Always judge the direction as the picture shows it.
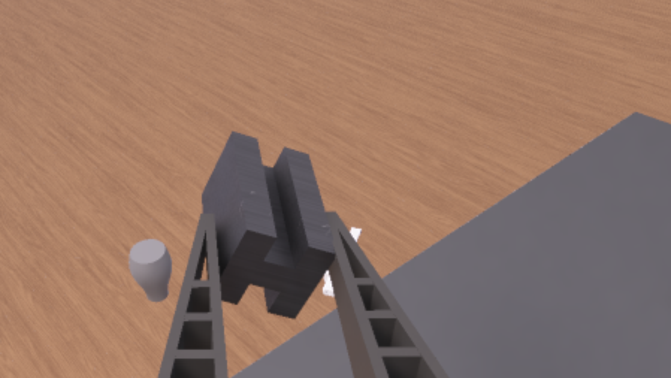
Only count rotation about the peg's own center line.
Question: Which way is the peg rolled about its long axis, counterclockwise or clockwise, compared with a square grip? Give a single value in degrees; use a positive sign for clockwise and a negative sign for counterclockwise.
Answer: 21
